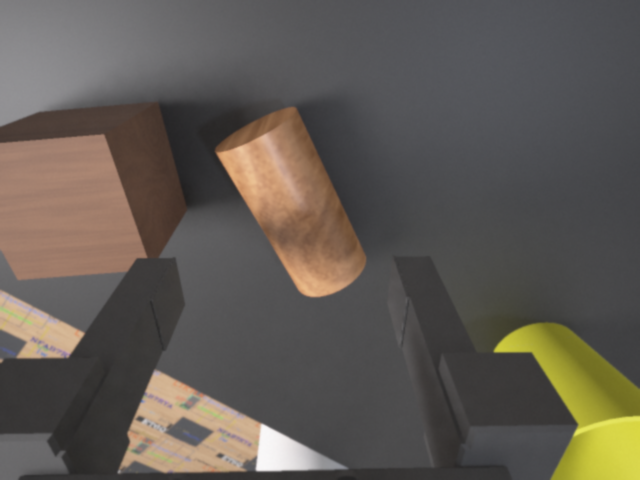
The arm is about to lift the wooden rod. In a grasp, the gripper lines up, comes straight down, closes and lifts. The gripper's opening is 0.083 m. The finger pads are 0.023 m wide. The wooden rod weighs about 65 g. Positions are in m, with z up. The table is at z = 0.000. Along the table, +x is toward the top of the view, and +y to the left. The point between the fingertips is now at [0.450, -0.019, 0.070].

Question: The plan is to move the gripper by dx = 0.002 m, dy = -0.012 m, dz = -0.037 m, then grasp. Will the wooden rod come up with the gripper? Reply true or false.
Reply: false
